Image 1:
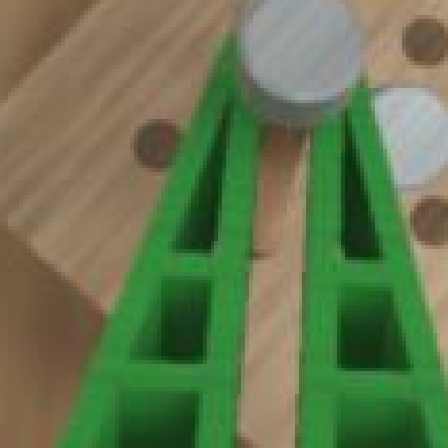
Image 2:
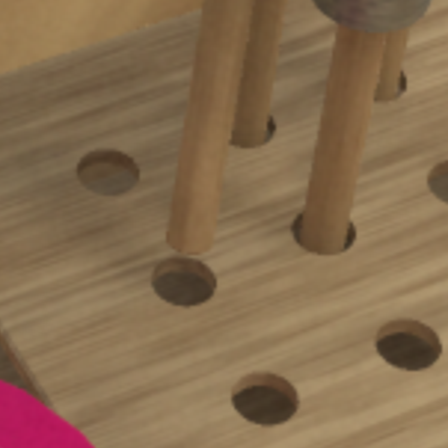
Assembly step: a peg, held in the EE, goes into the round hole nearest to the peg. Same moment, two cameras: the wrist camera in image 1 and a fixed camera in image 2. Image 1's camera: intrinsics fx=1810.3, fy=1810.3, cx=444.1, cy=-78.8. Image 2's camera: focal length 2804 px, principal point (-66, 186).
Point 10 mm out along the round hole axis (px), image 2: (193, 209)
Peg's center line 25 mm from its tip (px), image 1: (275, 168)

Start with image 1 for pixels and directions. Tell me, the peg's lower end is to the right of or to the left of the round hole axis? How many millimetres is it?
0.0 mm

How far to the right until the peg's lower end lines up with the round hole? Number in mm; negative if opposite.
0.0
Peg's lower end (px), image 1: (260, 235)
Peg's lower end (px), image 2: (189, 244)
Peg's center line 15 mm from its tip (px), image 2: (212, 98)

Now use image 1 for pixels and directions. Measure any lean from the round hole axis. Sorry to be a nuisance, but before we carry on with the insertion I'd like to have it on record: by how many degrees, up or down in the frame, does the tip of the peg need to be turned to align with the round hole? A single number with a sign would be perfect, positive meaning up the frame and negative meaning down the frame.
+18°

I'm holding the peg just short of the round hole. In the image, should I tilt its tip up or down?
Up
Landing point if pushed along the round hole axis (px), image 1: (255, 233)
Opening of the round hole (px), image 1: (255, 233)
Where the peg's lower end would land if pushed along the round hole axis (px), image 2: (183, 281)
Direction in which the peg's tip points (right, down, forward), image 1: [-0.15, 0.42, 0.89]
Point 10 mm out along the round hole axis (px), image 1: (265, 238)

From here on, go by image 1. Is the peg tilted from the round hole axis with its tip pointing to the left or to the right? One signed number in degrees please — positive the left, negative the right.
-3

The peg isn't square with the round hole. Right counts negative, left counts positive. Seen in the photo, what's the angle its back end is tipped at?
3°
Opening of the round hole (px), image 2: (183, 281)
